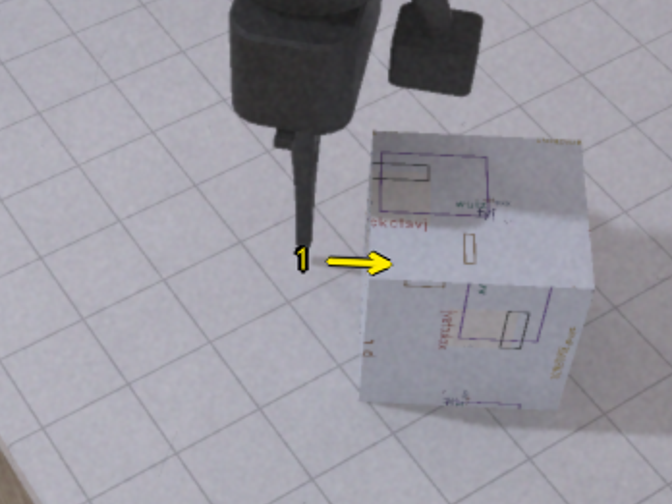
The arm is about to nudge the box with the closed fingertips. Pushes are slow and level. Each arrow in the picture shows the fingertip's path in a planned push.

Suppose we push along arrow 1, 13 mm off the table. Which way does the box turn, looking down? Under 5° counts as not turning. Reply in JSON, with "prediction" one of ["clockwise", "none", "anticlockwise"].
{"prediction": "clockwise"}
